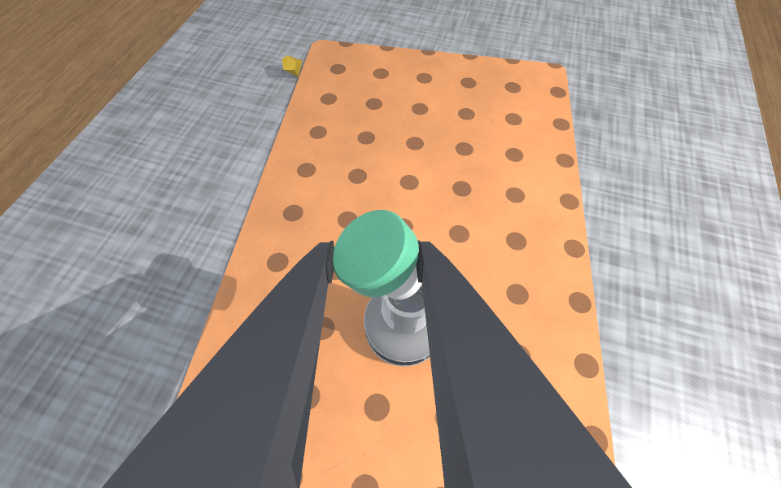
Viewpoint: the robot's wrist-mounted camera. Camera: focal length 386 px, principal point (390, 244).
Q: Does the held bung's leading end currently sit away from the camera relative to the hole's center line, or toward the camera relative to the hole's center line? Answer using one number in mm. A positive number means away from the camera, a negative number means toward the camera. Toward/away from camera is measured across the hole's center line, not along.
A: -9.7
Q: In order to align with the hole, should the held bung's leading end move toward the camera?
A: no
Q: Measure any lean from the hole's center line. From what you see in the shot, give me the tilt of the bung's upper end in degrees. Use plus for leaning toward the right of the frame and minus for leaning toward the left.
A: -28°
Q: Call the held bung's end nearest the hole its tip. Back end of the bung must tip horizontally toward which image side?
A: Right
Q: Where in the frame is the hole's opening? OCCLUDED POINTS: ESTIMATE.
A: (409, 290)
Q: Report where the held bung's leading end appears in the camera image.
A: (402, 277)
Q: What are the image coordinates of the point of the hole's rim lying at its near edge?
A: (406, 312)
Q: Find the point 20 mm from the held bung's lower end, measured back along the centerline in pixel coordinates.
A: (380, 257)
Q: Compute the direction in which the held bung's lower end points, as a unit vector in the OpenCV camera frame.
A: [0.45, 0.45, 0.77]
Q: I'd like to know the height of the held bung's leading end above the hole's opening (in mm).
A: 37.9 mm
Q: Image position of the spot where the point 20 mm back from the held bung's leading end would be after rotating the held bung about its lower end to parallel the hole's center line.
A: (404, 256)
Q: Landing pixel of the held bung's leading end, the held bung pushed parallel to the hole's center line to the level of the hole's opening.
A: (399, 307)
